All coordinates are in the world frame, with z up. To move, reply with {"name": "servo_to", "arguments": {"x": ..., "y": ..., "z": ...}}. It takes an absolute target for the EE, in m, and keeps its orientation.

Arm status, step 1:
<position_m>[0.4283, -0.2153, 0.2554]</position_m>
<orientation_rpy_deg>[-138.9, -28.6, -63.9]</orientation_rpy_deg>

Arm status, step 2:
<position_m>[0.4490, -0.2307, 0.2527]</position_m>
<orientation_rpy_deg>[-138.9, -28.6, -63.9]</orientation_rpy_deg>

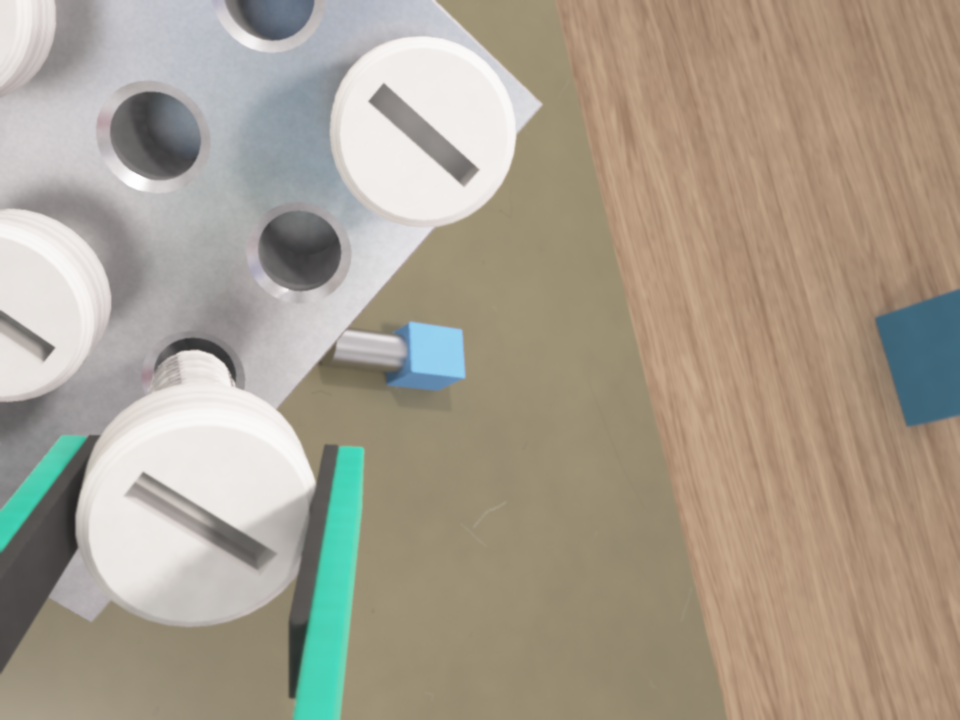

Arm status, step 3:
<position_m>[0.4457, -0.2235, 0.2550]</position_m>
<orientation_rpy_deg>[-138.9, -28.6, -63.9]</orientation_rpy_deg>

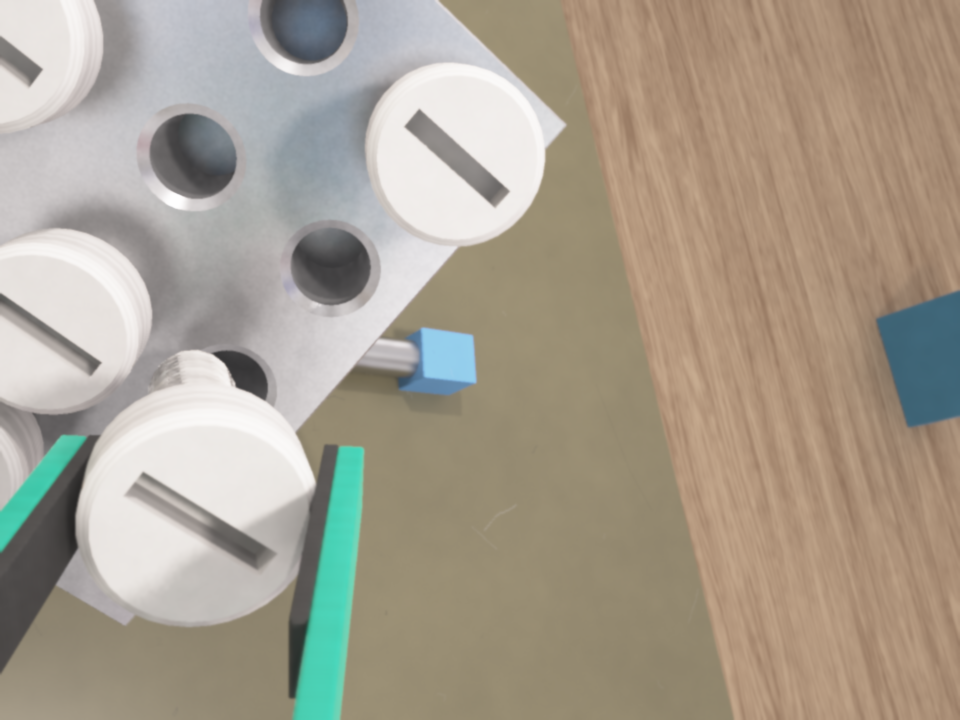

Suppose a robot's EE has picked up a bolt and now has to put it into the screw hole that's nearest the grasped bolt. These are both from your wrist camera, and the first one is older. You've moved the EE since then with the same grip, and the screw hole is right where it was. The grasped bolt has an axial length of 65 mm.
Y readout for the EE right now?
-0.2235
